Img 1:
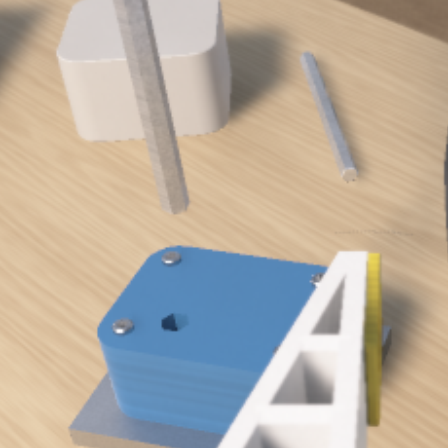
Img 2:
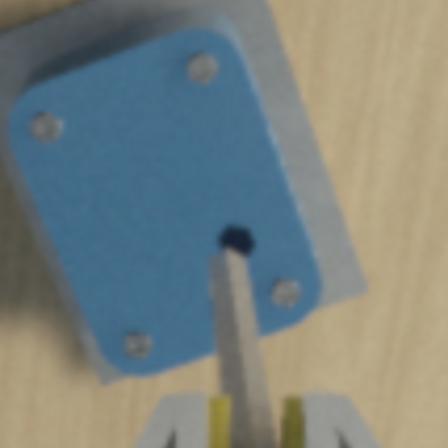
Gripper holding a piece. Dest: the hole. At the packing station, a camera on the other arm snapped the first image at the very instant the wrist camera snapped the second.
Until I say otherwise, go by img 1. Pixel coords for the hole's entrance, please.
(174, 322)
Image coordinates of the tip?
(176, 207)
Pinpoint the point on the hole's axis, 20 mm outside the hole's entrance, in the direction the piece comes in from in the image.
(156, 240)
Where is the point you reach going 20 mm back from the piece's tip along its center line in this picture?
(154, 108)
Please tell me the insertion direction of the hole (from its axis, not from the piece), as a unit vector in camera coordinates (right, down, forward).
[0.01, 0.76, 0.65]
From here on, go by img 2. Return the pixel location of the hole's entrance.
(235, 243)
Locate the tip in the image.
(226, 267)
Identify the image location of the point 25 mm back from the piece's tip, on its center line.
(235, 335)
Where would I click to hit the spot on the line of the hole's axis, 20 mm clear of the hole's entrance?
(240, 287)
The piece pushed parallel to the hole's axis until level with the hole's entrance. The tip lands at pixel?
(221, 207)
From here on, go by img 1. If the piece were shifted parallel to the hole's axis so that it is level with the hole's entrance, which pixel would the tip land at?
(201, 326)
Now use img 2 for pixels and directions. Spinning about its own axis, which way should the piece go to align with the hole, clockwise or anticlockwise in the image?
It should go anticlockwise.
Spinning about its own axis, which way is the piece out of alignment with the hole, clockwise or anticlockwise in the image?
It's out clockwise.
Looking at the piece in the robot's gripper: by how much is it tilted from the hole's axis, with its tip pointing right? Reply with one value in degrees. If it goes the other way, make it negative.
-1
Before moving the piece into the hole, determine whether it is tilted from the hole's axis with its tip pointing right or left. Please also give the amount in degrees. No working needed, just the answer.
1° left
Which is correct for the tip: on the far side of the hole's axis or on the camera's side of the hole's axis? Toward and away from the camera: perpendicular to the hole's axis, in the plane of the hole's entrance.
Camera's side
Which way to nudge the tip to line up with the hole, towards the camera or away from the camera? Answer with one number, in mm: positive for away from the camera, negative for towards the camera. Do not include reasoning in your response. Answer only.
5.3
